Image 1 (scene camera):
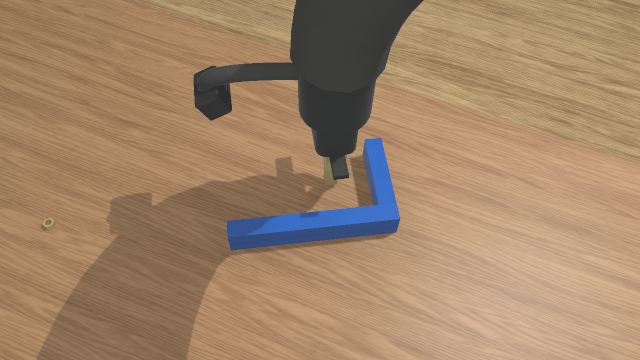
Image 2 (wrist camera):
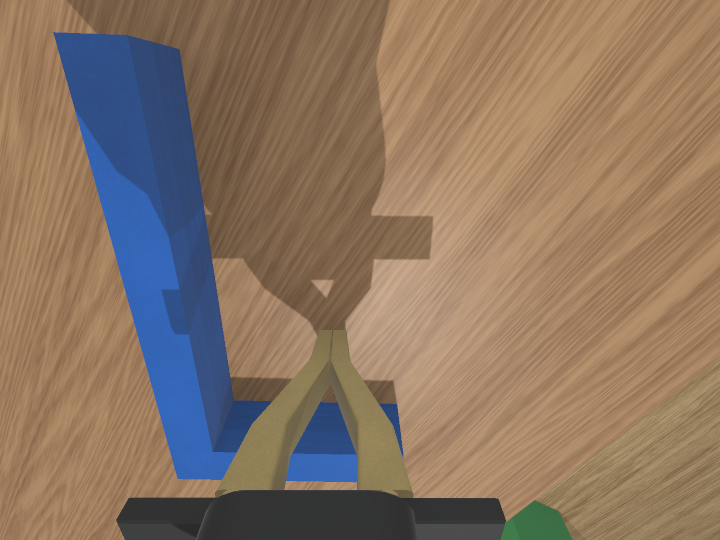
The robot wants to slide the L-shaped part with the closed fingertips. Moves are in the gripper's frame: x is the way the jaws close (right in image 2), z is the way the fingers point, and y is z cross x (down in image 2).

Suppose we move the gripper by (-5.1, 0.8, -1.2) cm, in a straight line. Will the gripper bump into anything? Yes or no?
Yes

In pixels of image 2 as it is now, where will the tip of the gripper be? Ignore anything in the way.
(205, 376)

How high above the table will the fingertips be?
1.8 cm

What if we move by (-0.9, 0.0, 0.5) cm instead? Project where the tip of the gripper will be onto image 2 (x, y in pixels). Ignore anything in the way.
(314, 335)
